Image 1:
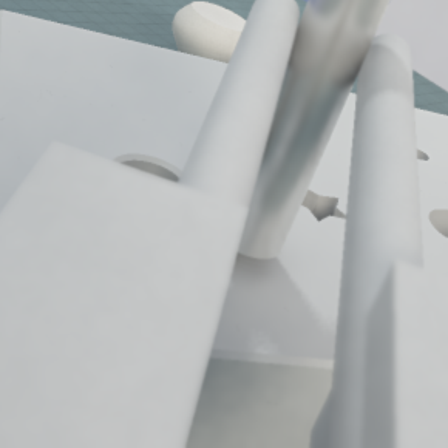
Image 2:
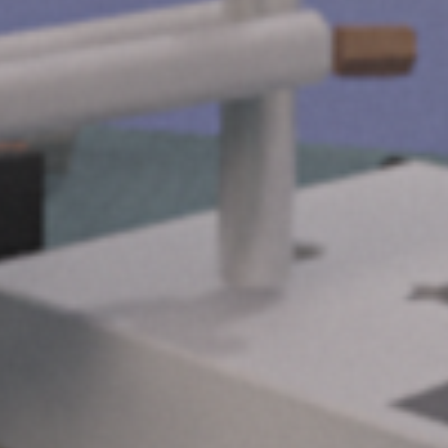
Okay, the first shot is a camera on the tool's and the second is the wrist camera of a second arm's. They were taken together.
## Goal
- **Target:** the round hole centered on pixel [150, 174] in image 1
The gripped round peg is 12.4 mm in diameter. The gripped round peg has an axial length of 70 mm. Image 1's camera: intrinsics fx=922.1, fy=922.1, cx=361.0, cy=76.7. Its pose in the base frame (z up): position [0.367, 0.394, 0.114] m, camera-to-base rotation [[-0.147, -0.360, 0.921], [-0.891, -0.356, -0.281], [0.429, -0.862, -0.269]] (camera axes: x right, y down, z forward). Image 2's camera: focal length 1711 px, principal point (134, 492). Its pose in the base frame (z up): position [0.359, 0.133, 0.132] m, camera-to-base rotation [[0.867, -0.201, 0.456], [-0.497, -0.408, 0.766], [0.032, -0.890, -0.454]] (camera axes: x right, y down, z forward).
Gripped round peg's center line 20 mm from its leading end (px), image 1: (289, 142)
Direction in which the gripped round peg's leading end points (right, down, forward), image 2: [0.00, 0.91, 0.42]
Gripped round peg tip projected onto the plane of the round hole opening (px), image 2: (253, 292)
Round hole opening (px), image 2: (284, 249)
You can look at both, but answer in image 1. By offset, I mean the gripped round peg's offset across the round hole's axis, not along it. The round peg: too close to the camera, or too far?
Too close
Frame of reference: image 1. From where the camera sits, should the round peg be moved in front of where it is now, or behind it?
behind
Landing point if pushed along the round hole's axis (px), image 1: (243, 251)
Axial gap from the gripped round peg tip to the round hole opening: 2.9 mm
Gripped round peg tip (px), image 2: (253, 275)
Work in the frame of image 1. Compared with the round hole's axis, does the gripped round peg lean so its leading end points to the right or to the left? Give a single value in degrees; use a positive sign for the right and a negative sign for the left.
-1
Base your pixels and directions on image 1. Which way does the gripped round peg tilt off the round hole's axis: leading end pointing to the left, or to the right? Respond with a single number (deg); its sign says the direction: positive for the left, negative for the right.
1
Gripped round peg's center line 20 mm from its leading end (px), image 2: (257, 155)
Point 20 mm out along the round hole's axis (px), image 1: (182, 84)
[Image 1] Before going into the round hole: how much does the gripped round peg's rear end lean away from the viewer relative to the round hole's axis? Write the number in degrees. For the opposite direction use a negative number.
0
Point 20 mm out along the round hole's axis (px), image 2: (286, 138)
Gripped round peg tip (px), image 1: (249, 238)
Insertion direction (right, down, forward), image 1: [-0.37, 0.88, 0.30]
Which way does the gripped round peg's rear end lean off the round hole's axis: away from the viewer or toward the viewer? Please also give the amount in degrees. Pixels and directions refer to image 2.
1° toward
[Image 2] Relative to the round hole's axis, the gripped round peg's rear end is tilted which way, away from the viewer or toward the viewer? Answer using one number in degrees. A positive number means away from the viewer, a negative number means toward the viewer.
-1
